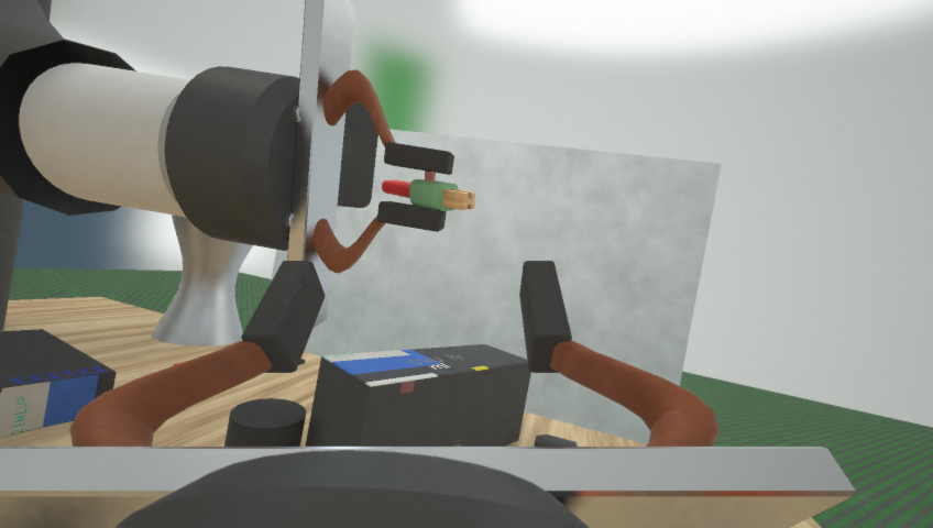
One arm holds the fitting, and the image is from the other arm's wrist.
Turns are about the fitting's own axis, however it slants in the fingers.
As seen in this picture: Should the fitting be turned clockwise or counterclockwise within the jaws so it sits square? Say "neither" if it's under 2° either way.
clockwise
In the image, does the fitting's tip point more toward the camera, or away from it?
toward
